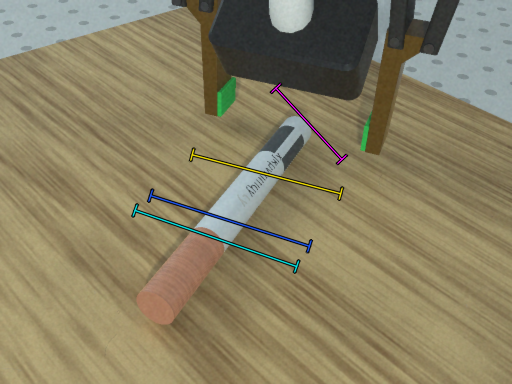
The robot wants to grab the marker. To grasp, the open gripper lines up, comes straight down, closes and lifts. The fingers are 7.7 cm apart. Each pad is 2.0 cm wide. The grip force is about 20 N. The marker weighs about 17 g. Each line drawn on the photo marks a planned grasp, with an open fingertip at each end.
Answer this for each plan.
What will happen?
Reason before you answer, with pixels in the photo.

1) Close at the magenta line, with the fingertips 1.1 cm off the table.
Open fingertips: (275, 88) and (341, 159)
Way in: clear.
The fingers overlap it by 0.5 cm from their tips.
They meet a corner or a slope.
That's too steep for friction to hold.
Answer: It slips out as the fingers close.
